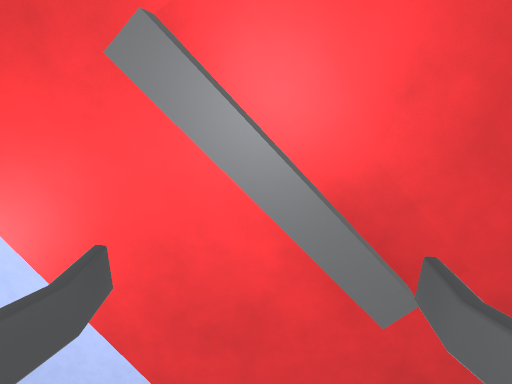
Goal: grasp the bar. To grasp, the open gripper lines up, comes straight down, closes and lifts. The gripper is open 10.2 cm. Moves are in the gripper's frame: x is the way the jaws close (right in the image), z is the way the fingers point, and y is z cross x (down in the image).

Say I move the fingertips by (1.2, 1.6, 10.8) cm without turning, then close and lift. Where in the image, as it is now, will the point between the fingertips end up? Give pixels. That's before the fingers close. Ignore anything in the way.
(283, 199)

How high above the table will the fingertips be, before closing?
2.8 cm

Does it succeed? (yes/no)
no

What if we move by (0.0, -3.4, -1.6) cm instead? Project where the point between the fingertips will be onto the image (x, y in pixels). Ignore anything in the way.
(264, 196)

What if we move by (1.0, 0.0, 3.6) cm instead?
(287, 226)
